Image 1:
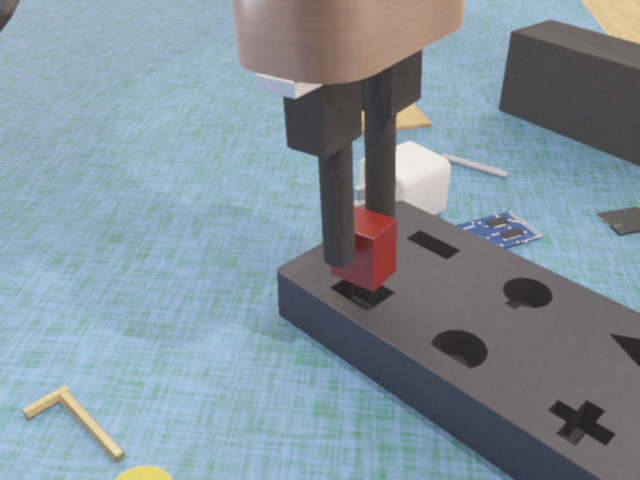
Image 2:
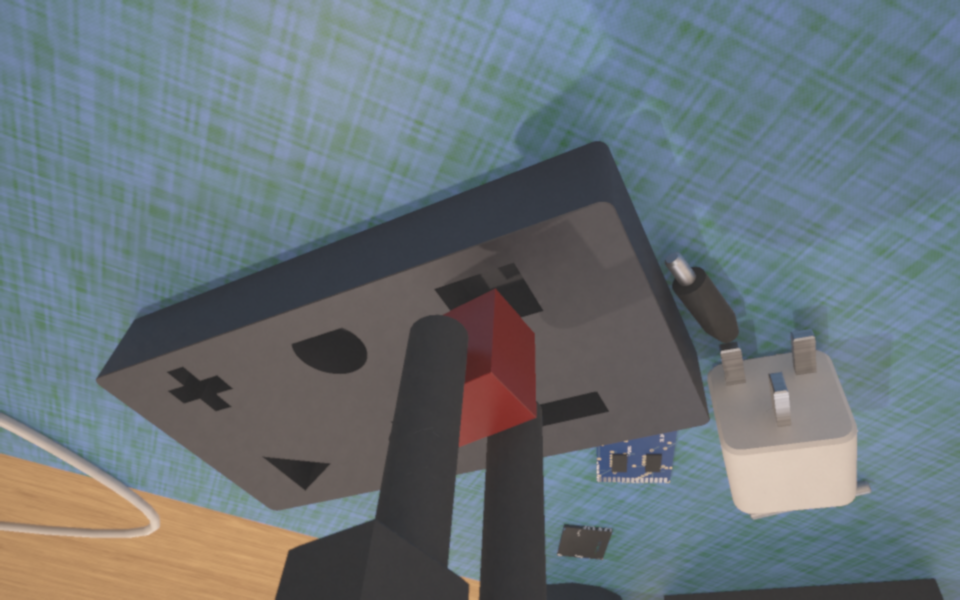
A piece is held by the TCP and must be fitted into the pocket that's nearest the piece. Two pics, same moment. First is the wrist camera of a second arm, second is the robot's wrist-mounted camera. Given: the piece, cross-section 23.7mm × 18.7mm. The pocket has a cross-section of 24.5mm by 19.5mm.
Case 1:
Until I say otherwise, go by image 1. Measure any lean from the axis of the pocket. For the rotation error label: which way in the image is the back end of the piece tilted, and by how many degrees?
Left, 3°
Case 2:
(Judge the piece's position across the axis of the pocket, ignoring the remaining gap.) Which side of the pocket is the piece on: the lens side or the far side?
the lens side
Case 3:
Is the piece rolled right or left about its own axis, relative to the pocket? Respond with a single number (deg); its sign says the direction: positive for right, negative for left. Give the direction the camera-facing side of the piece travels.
8
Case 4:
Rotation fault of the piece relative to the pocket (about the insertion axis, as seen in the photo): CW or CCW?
CCW
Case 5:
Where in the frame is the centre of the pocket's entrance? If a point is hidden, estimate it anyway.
(362, 290)
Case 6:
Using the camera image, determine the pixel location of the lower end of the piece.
(363, 273)
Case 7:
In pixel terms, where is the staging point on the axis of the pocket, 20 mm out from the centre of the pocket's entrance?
(364, 255)
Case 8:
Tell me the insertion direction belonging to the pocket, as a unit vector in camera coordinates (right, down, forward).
[0.00, 0.83, 0.56]
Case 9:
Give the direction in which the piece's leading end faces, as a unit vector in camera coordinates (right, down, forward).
[0.05, 0.84, 0.54]
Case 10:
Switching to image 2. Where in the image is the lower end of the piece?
(478, 328)
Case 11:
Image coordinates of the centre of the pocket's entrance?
(489, 300)
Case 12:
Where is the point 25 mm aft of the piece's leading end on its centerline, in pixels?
(472, 402)
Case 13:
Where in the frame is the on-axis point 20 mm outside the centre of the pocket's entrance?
(483, 354)
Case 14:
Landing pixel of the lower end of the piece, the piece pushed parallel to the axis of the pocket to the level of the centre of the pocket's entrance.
(482, 298)
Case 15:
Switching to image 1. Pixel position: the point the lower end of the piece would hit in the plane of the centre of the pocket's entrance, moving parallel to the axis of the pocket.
(362, 293)
